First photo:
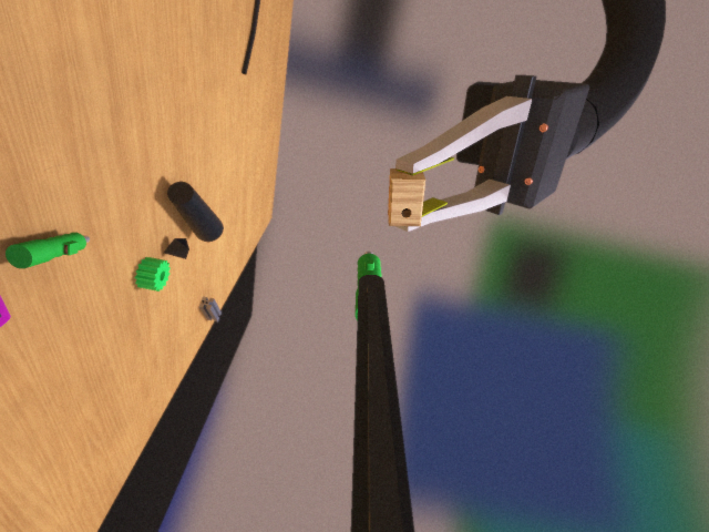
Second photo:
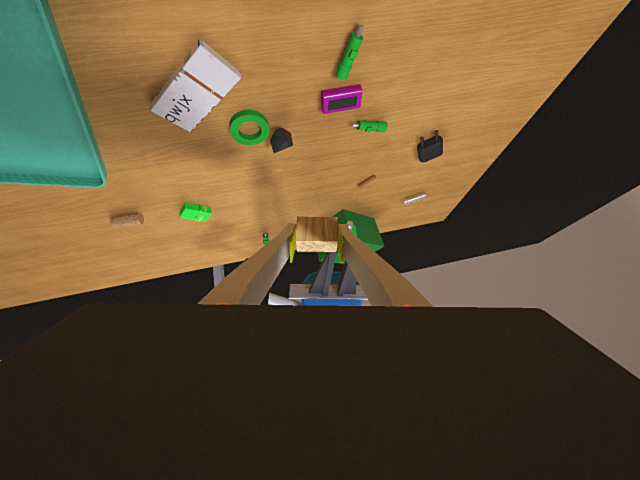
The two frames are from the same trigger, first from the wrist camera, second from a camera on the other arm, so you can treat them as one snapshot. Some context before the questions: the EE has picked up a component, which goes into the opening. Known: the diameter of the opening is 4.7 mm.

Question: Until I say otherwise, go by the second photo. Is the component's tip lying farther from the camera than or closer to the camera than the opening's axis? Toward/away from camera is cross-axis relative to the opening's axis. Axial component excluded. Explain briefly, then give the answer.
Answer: The second photo: leading end at (350, 223), opening at (323, 241)
The first photo: leading end at (368, 254), opening at (406, 213)
Let g be the gap along the axis, d the offset away from the second photo's camera, and s the offset to the right in the second photo
s ≈ 14.7 mm
In the second photo it looks -12.9 mm out along the axis: 0.42 g - 0.9 d + 0.09 s = -12.9
In the first photo it looks -20.7 mm across the axis (right is positive): -1.0 d - 0.06 s = -20.7
Solving: g = 8.6 mm, d = 19.8 mm
Final answer: Farther
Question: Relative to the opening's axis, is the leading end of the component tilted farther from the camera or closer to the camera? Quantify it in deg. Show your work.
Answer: Leading end at (350, 223)
10 mm back along its center line: (348, 230)
If it were straight, that would be at (348, 230)
The difference has a component of 0.5 px closer to the camera
At about 1.27 px/mm, that's 0.5 / 1.27 = 0.4 mm
Its tail end leans asin(0.4 / 10) = 2° that way, so its leading end points farther from the camera
Final answer: 2° farther
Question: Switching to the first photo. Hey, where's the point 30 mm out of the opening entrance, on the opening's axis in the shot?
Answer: (411, 245)
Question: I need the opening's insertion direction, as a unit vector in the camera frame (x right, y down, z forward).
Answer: [0.04, -0.56, 0.83]
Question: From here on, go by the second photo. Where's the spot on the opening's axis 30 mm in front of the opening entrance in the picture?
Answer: (322, 258)
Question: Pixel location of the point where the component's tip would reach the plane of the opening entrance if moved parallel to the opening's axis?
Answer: (351, 216)
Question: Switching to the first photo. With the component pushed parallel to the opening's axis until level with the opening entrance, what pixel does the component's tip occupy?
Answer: (369, 245)
